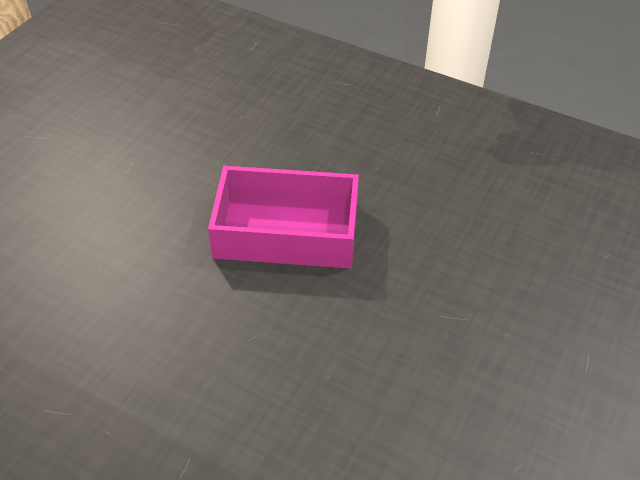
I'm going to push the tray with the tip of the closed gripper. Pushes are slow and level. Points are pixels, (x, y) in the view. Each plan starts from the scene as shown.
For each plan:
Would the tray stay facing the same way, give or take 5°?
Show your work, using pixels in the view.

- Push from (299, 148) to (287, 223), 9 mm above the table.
Center of mass: (286, 219)
Looking along the push, its line passes 1 mm left of the center of mass.
That leaves almost no lever to turn it.
Answer: Yes.

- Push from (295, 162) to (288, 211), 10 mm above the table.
Center of mass: (286, 219)
The line of the push goes through the center of mass.
That leaves almost no lever to turn it.
Answer: Yes.

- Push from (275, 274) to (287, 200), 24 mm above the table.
Center of mass: (286, 219)
The line of the push goes through the center of mass.
That leaves almost no lever to turn it.
Answer: Yes.

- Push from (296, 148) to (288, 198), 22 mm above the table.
Center of mass: (286, 219)
Looking along the push, its line passes 1 mm left of the center of mass.
That leaves almost no lever to turn it.
Answer: Yes.

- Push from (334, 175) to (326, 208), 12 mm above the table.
Center of mass: (286, 219)
Looking along the push, its line passes 26 mm left of the center of mass.
Pushing on the left turns it clockwise.
Answer: No.

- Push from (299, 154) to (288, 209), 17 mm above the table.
Center of mass: (286, 219)
Looking along the push, its line passes 1 mm left of the center of mass.
That leaves almost no lever to turn it.
Answer: Yes.
